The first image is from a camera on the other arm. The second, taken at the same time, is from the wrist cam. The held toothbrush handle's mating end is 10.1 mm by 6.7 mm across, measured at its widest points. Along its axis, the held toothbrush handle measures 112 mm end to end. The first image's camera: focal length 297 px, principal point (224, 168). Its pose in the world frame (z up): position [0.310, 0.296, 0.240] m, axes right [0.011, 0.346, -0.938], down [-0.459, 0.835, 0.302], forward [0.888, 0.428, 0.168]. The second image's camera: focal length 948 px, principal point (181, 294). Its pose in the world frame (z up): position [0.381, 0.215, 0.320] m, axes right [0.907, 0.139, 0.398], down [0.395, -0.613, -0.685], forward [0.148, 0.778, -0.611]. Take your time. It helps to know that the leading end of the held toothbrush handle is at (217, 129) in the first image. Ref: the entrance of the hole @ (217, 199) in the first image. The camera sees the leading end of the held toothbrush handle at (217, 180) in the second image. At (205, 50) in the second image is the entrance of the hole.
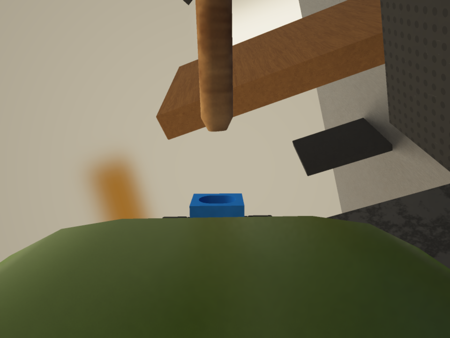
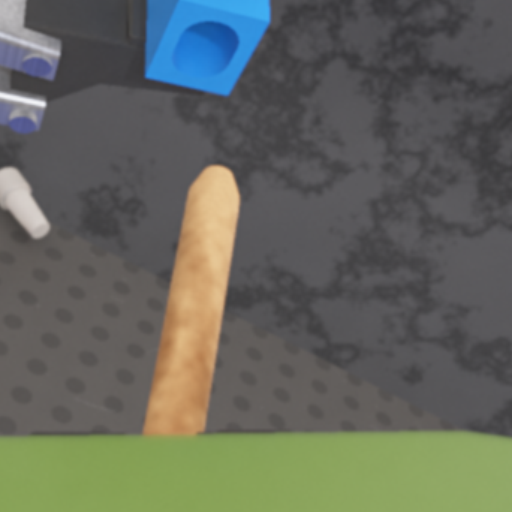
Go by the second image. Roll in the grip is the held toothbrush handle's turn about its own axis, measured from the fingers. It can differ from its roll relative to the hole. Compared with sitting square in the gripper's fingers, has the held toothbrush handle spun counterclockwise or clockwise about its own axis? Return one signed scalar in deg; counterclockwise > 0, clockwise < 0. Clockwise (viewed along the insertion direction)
0
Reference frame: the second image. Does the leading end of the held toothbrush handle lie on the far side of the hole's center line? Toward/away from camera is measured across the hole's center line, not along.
yes
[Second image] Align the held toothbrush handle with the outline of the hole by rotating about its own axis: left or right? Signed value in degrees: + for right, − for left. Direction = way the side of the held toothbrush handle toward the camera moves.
+17
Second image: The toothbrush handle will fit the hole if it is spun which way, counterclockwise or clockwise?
clockwise
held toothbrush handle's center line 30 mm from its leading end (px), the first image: (214, 24)
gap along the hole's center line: 22.2 mm
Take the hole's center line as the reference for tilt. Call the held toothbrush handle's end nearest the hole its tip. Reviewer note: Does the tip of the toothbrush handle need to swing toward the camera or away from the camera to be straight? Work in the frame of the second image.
The tip needs to swing 4° toward the camera.
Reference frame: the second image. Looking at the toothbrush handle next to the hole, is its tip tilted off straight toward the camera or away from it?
Its tip is tilted off away from the camera.
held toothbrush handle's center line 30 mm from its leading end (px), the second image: (183, 378)
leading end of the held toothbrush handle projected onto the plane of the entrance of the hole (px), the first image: (218, 197)
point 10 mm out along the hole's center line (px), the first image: (217, 168)
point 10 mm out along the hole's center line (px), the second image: (205, 105)
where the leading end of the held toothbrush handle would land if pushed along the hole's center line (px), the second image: (215, 54)
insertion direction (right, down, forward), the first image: [0.01, 0.98, 0.20]
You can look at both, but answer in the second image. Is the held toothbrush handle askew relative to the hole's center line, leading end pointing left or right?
right
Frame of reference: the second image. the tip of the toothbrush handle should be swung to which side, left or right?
left
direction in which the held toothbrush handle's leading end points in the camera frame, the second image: [0.15, -0.84, 0.52]
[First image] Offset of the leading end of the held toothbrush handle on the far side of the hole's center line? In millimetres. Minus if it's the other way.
+1.7
